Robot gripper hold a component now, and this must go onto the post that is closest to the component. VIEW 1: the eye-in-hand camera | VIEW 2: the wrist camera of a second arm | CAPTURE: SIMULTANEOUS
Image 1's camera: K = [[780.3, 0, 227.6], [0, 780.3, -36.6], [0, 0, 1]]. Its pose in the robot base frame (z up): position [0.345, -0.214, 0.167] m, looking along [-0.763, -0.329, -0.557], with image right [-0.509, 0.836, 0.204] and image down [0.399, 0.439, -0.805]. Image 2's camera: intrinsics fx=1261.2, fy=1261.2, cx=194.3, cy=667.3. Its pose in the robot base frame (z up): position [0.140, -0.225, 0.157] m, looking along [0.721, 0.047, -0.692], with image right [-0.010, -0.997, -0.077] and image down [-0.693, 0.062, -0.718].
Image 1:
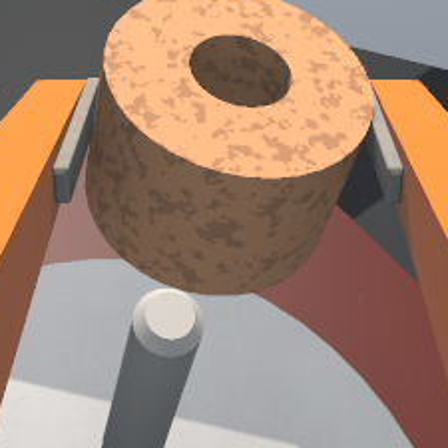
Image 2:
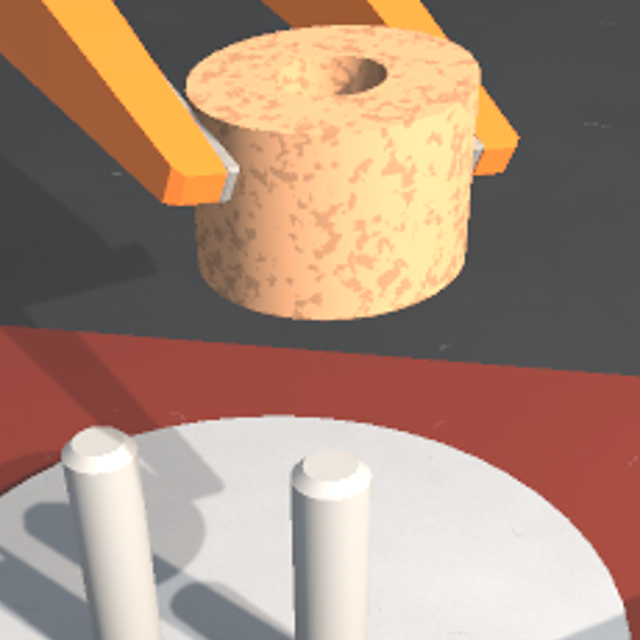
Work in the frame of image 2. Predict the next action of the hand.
It's lined up and straight, so push it straight on.
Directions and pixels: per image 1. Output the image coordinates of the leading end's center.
(207, 185)
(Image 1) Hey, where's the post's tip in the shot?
(170, 315)
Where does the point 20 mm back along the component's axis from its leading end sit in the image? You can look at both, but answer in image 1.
(240, 71)
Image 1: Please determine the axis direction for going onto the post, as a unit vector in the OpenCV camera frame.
[-0.20, 0.81, 0.56]
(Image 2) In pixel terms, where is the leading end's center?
(330, 255)
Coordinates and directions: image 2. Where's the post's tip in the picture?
(330, 465)
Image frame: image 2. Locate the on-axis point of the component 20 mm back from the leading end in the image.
(331, 79)
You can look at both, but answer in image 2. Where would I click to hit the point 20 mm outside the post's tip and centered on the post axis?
(330, 331)
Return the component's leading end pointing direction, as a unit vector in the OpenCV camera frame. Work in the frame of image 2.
[0.07, 0.71, 0.70]
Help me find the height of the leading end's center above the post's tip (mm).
29.9 mm
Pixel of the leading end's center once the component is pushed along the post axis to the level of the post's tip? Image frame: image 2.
(331, 465)
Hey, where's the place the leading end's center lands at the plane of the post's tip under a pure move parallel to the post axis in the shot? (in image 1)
(169, 315)
